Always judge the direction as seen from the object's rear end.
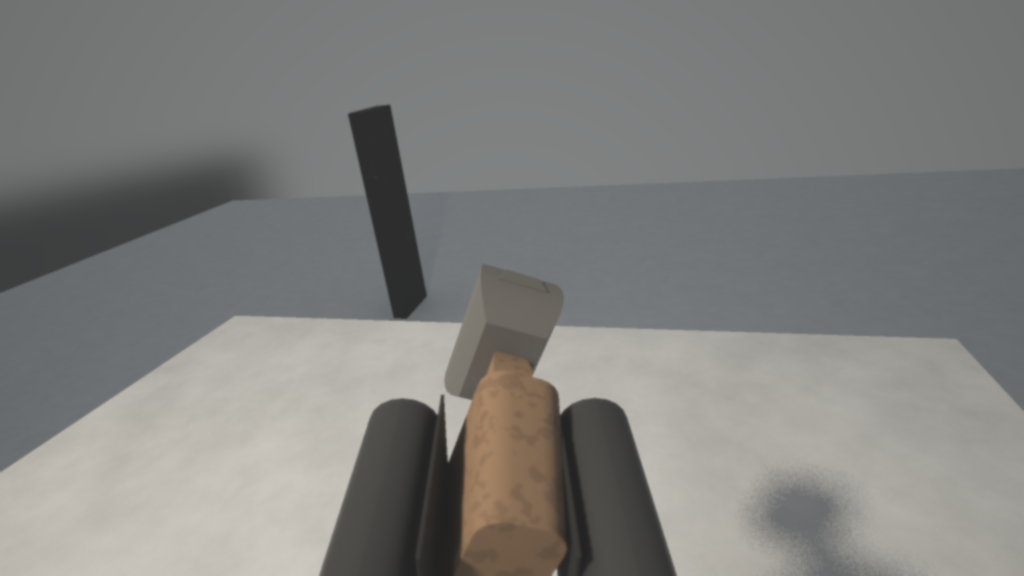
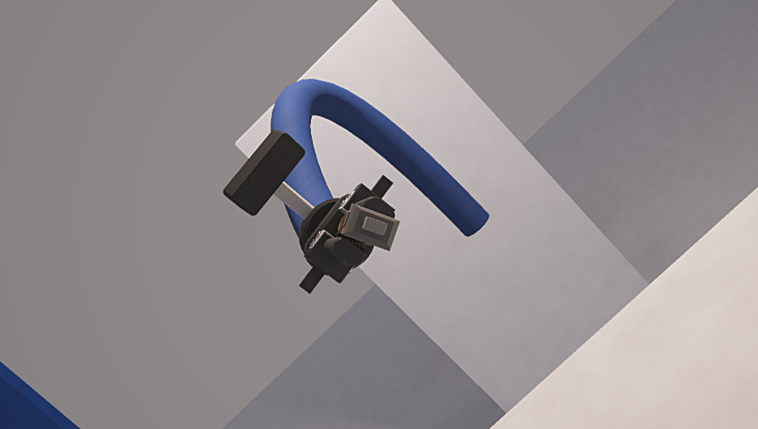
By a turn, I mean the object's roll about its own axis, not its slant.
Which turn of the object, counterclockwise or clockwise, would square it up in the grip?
counterclockwise
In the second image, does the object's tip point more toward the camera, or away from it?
toward
